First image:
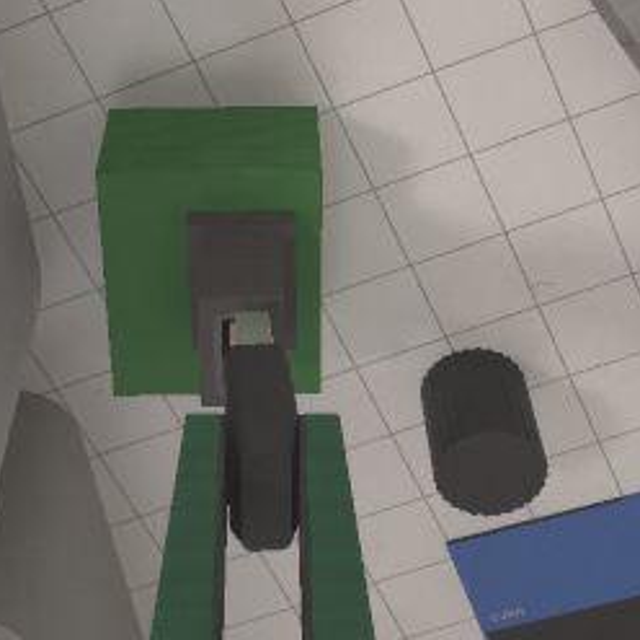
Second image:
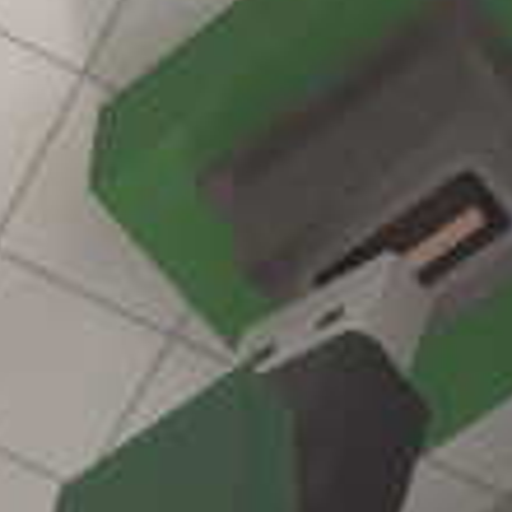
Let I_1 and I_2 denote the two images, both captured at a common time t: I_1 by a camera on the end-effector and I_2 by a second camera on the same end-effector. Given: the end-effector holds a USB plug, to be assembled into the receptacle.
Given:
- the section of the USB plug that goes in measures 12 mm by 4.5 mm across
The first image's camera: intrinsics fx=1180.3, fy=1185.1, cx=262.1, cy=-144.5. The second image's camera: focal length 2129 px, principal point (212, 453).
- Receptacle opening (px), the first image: (241, 355)
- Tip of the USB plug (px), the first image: (251, 354)
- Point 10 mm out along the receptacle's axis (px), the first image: (240, 412)
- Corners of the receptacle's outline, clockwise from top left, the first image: (221, 319), (259, 318), (260, 390), (223, 390)
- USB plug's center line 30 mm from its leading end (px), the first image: (266, 495)
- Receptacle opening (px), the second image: (412, 252)
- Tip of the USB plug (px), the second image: (338, 314)
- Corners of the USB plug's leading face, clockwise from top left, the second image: (244, 327), (393, 246), (435, 301), (286, 378)
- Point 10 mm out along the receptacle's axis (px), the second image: (425, 319)
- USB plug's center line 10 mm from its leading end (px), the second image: (302, 403)
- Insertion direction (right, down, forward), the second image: [0.00, -0.49, 0.87]
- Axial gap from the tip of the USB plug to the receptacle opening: 5.3 mm
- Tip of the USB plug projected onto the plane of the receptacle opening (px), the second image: (334, 279)
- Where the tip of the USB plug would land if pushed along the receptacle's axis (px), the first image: (252, 325)

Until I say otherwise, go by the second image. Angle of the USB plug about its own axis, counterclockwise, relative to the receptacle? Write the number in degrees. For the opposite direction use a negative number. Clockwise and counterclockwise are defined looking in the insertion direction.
-1

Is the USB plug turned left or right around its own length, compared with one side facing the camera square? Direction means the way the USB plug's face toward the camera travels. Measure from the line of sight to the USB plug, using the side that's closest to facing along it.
Right

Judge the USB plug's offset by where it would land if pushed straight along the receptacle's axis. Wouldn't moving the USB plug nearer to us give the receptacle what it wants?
Yes

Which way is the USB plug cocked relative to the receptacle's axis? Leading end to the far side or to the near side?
Near side

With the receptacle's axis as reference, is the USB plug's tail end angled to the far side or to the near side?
Far side

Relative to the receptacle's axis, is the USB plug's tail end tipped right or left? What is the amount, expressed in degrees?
Left, 16°

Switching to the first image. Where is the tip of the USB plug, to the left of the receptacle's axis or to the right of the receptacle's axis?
Right
